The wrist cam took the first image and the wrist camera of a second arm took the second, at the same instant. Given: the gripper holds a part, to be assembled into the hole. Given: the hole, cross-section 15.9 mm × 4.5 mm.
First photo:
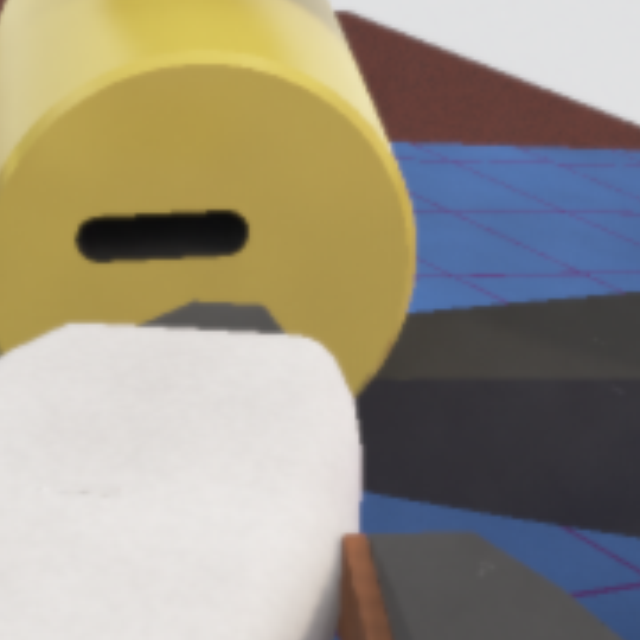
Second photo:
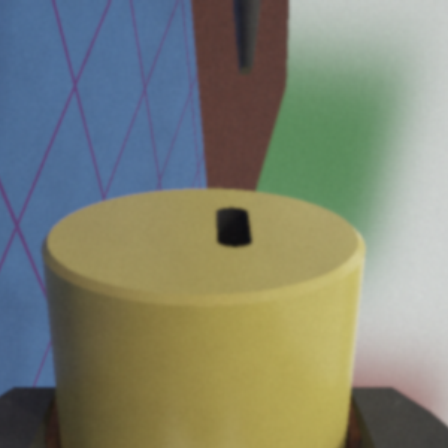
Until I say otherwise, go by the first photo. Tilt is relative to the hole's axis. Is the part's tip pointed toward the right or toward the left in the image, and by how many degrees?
Toward the right, 16.1°
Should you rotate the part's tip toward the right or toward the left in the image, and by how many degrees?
Toward the left, 16.1°
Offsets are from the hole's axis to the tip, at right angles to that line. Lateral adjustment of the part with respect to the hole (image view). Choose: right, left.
Left
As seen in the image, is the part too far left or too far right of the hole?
Too far right
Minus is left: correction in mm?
-4.6 mm
